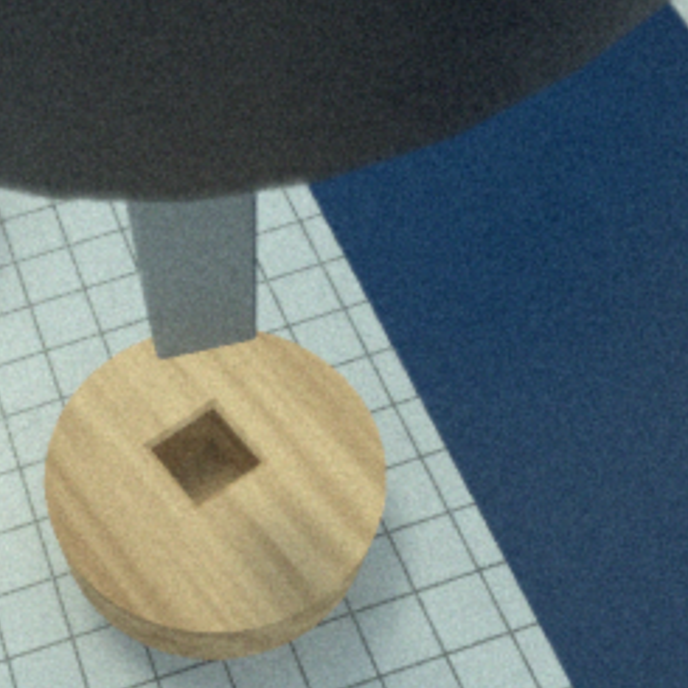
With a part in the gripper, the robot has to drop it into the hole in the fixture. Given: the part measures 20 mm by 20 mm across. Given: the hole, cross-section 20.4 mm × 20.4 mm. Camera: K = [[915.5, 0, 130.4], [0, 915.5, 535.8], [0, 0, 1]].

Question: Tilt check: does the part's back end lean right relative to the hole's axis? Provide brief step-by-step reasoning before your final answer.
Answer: Tip at (197, 307)
20 mm back along its center line: (190, 240)
If it were straight, that would be at (196, 238)
The difference has a component of 5.4 px left
At about 5.66 px/mm, that's 5.4 / 5.66 = 1.0 mm
Its back end leans asin(1.0 / 20) = 3° that way, so its tip points right
Answer: no

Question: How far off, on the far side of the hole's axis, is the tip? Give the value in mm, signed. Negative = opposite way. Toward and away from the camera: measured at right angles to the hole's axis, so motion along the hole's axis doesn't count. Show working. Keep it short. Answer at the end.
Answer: Tip at (197, 307), hole at (205, 453)
Gap along the axis ≈ 58.2 mm
Pushed straight in, it lands at (200, 447)
Its miss has a component of 5.6 px away from the camera
Scale that way ≈ 3.48 px/mm
Offset = 5.6 / 3.48 = 1.6 mm
Answer: 1.6

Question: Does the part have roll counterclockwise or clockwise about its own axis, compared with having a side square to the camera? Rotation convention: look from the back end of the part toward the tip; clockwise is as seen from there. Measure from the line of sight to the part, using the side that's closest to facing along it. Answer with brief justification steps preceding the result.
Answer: Across its tip, its midline runs from (148, 318) to (247, 296)
Square to the camera, that would run from (147, 314) to (248, 301)
So it's rolled about 7° counterclockwise
Answer: counterclockwise

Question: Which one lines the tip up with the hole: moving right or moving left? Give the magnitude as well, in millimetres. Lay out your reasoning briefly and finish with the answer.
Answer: Tip at (197, 307), hole at (205, 453)
Gap along the axis ≈ 58.2 mm
Pushed straight in, it lands at (200, 447)
Its miss has a component of 5.1 px left
Scale that way ≈ 3.93 px/mm
Offset = 5.1 / 3.93 = 1.3 mm
Answer: right, 1.3 mm

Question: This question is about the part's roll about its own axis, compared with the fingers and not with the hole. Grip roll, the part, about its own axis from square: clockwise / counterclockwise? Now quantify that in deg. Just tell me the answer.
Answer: counterclockwise, 9°

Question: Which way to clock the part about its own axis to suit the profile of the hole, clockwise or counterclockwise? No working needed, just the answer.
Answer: counterclockwise

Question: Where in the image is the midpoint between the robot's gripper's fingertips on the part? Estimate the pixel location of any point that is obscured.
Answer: (182, 140)

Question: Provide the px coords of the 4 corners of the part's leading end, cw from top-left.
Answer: (139, 278), (236, 256), (258, 338), (157, 361)

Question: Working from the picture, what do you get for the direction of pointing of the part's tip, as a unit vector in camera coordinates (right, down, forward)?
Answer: [0.13, 0.37, 0.92]

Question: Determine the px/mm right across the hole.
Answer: 3.9

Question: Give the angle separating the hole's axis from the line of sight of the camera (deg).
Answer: 28°

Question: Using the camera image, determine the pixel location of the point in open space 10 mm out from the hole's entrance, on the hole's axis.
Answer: (205, 434)
